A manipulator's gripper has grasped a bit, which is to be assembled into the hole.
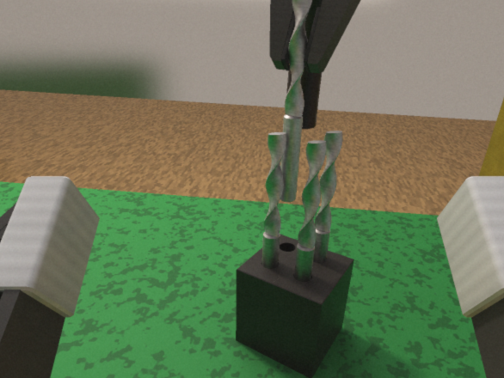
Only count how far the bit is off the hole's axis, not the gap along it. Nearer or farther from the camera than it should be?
nearer
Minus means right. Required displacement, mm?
-2 mm
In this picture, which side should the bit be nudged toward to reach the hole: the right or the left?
It should be nudged toward the right.
